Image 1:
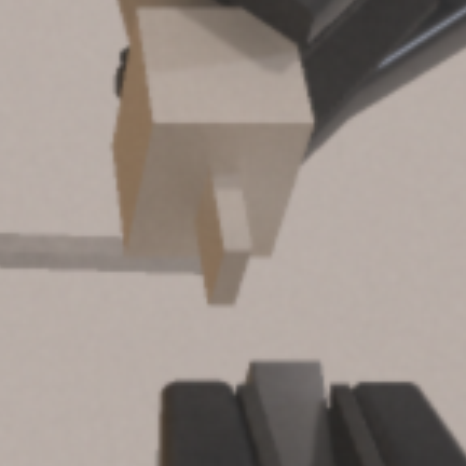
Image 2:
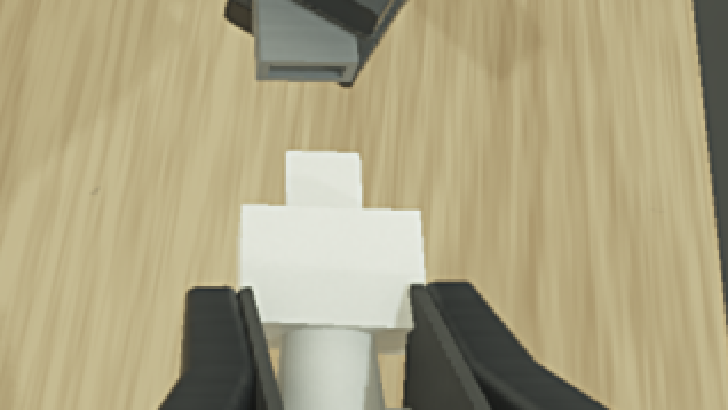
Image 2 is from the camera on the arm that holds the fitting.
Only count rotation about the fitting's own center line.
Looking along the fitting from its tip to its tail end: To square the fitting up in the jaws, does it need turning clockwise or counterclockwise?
counterclockwise
